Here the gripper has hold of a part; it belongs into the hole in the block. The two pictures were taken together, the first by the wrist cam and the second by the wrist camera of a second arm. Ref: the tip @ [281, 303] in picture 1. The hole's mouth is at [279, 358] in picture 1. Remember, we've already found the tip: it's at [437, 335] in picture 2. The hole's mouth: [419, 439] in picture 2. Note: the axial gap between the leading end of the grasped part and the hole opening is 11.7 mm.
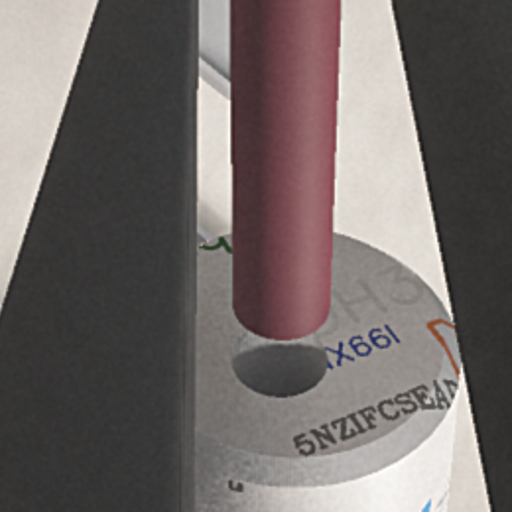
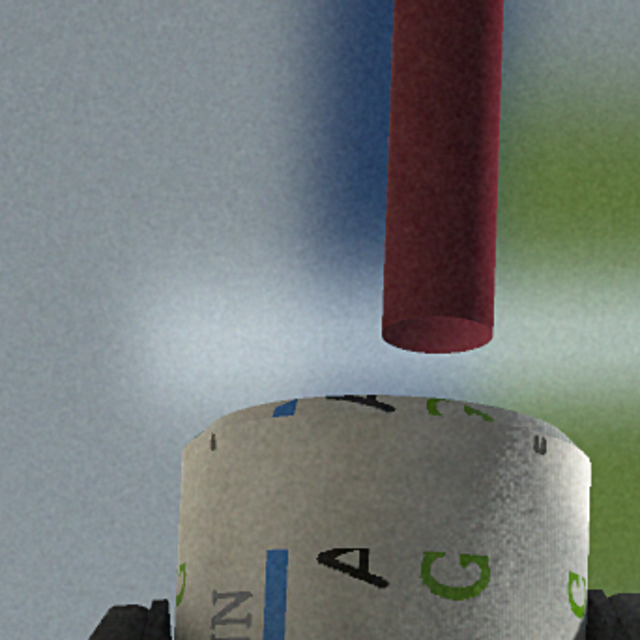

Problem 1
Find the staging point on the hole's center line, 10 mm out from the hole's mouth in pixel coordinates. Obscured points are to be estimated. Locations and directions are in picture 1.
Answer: [280, 303]

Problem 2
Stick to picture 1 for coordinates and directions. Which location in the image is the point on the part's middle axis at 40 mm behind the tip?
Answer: [284, 43]

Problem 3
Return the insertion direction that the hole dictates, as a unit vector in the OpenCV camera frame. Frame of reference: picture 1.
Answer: [0.01, 0.89, 0.46]

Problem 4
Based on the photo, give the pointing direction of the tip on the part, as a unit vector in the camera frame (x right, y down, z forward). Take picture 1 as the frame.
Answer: [0.01, 0.89, 0.46]

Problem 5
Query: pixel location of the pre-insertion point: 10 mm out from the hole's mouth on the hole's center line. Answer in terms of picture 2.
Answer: [422, 352]

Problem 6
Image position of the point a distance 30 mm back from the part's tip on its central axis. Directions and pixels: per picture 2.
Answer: [445, 79]

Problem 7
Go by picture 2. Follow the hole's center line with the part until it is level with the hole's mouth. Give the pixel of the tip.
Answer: [433, 437]

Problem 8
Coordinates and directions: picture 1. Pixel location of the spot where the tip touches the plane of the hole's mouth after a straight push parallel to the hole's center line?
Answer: [280, 369]

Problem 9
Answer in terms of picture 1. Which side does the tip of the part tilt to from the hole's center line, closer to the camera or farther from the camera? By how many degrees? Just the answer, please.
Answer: 0°

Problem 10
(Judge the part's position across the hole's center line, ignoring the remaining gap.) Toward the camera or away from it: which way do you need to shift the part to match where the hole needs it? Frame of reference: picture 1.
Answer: Away

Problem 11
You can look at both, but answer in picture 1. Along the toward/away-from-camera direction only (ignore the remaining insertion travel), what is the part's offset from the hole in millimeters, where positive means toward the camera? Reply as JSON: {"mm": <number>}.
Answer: {"mm": 2}
